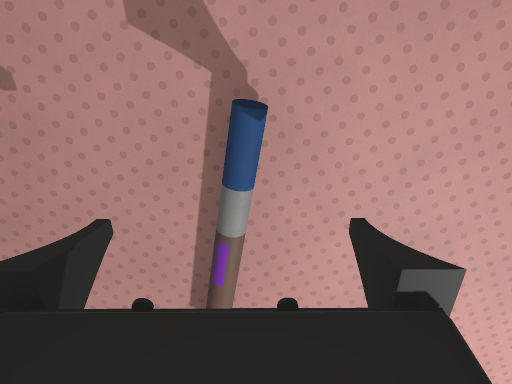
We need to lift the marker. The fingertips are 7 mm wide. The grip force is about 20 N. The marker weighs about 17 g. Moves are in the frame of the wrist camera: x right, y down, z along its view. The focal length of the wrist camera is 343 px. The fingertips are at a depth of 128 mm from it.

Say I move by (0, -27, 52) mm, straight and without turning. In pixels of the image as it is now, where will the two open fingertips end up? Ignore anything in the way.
(153, 163) and (322, 163)

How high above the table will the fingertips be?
-6 mm

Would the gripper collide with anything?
Yes.
